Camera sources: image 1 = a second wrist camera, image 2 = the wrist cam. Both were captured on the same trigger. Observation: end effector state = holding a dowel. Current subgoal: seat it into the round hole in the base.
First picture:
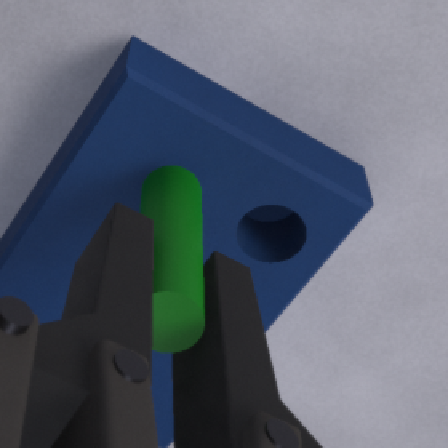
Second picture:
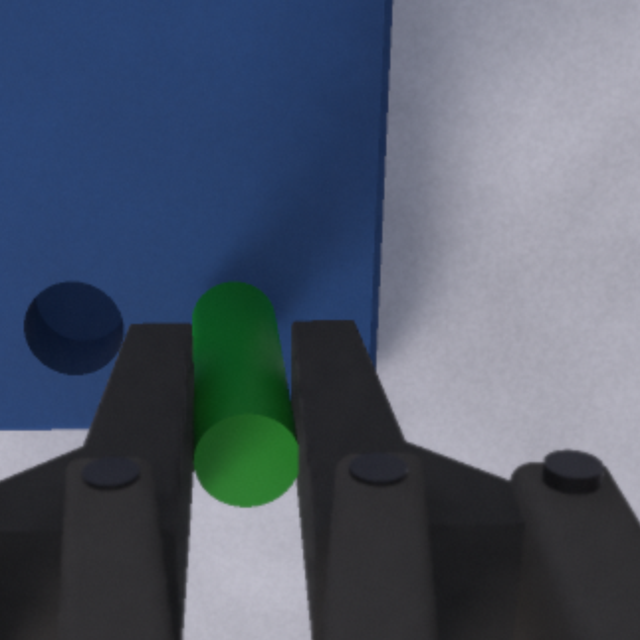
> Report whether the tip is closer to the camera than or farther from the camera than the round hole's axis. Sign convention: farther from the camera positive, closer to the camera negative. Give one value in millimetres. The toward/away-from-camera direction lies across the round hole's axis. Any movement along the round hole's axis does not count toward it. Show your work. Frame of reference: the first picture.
The first picture: tip at (171, 191), round hole at (271, 234)
The second picture: tip at (233, 320), round hole at (73, 329)
Let g be the gap along the axis, d the offset away from the first picture's camera, and s the offset to the right in the first picture
s ≈ -17.9 mm
In the first picture it looks -8.5 mm out along the axis: 0.58 g + 0.81 d + 0.07 s = -8.5
In the second picture it looks -6.3 mm out along the axis: 0.35 g - 0.6 d + 0.72 s = -6.3
Solving: g = 1.6 mm, d = -10.1 mm
Final answer: -10.1
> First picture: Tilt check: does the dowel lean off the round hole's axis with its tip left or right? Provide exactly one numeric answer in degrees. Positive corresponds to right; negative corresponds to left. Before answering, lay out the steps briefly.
Tip at (171, 191)
30 mm back along its center line: (168, 294)
If it were straight, that would be at (162, 302)
The difference has a component of 5.7 px right
At about 6.7 px/mm, that's 5.7 / 6.7 = 0.9 mm
Its tail end leans asin(0.9 / 30) = 2° that way, so its tip points left
Final answer: -2
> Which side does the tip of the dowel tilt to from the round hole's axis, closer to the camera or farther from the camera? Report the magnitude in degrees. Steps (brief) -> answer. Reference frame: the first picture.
If it were straight, the dowel would be seen about 33° from end-on
It's seen about 30° from end-on
Its tail end leans 33 - 30 = 3° closer to the camera, so its tip points farther from the camera
Final answer: Farther, 3°
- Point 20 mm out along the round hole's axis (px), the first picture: (277, 306)
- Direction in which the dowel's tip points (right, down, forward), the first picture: [0.04, -0.37, 0.93]
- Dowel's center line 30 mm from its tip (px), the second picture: (244, 430)
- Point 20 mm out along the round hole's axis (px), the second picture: (58, 388)
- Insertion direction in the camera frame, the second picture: [-0.03, -0.40, 0.92]
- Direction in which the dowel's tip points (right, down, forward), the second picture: [-0.03, -0.45, 0.89]
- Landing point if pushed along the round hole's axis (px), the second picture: (233, 316)
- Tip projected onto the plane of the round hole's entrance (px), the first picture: (171, 187)
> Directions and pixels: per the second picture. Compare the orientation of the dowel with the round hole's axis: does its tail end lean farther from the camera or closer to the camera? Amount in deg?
Farther, 3°
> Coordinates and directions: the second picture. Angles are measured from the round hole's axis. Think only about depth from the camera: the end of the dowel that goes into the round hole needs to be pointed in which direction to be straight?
Away from the camera
